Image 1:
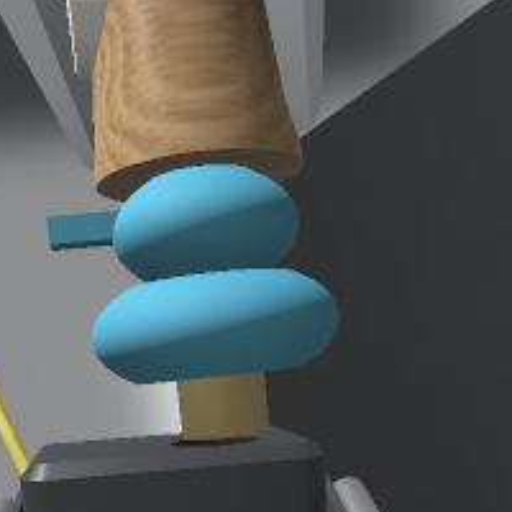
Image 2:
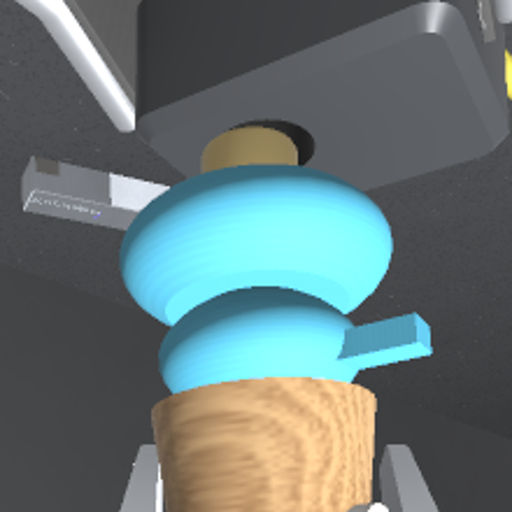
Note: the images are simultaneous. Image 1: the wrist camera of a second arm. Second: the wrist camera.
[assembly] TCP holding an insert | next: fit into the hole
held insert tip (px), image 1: x=225, y=434
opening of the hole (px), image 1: x=214, y=441
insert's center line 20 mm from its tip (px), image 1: x=208, y=269
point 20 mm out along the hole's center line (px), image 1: x=204, y=278
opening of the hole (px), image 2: x=264, y=150
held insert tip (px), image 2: x=249, y=154
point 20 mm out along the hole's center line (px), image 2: x=266, y=316
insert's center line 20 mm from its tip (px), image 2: x=257, y=322
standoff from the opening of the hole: 0.9 mm
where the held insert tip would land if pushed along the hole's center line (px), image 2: x=248, y=147
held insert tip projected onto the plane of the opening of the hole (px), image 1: x=226, y=441
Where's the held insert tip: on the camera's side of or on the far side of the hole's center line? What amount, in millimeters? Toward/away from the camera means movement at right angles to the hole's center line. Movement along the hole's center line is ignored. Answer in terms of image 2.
0.7 mm to the camera's side
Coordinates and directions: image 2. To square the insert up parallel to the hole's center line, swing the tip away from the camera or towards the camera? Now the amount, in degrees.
0°
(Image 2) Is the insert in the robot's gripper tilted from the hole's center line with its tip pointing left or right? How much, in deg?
3° left
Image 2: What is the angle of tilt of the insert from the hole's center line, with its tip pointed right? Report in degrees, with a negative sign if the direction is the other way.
-3
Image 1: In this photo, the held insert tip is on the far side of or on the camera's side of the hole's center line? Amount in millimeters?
1.3 mm to the camera's side
